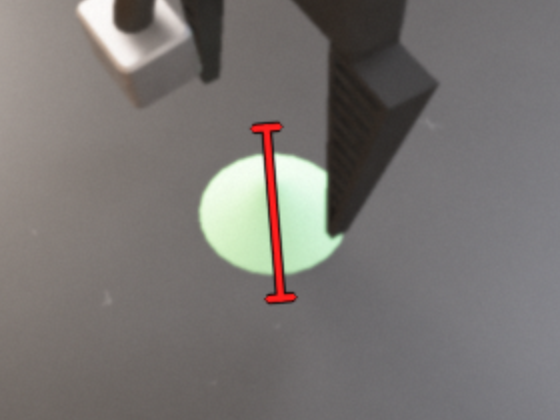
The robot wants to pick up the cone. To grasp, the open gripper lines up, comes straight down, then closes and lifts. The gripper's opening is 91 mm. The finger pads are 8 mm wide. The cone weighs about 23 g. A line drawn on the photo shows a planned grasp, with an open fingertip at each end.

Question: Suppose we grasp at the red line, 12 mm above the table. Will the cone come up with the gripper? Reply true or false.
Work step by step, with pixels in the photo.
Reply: Open fingertips: (266, 127) and (280, 298)
Way in: clear.
The fingers overlap it by 10 mm from their tips.
They meet a corner or a slope.
That's too steep for friction to hold.
Answer: false
